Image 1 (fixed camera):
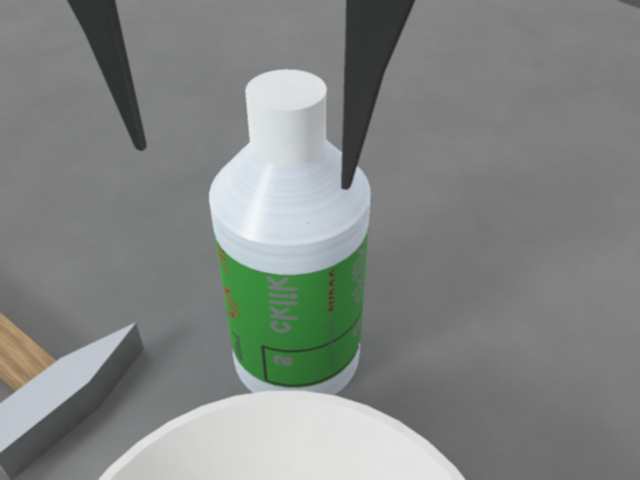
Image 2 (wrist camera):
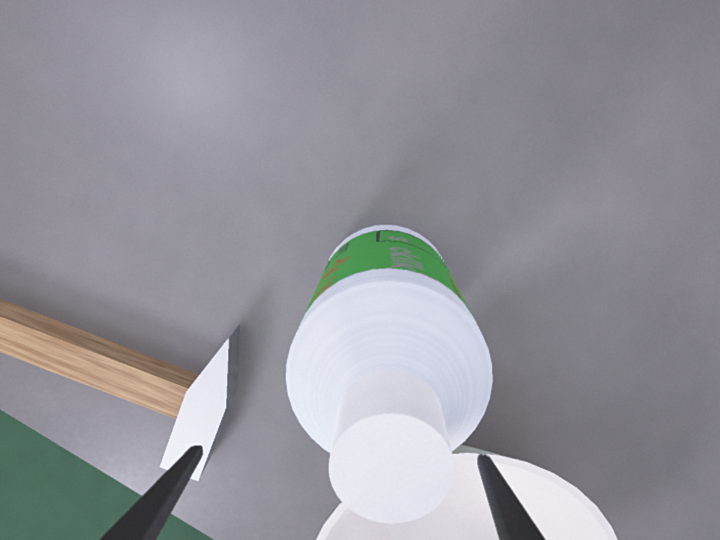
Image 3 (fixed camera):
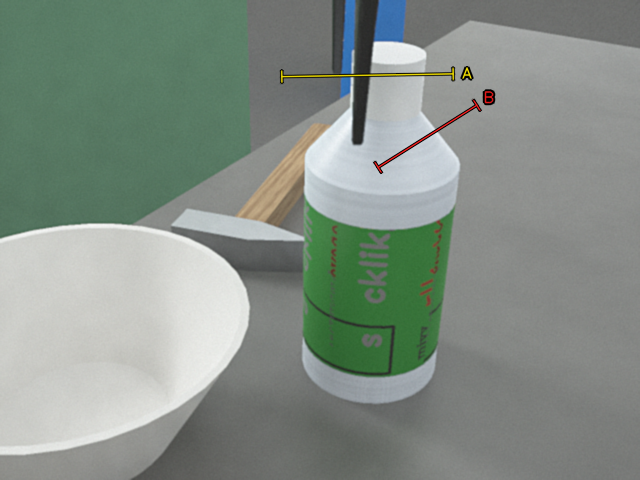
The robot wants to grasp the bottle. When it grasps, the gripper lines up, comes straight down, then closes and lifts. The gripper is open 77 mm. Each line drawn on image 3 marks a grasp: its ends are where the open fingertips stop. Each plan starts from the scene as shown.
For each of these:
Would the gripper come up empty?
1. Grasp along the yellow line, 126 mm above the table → Yes.
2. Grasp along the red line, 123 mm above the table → Yes.
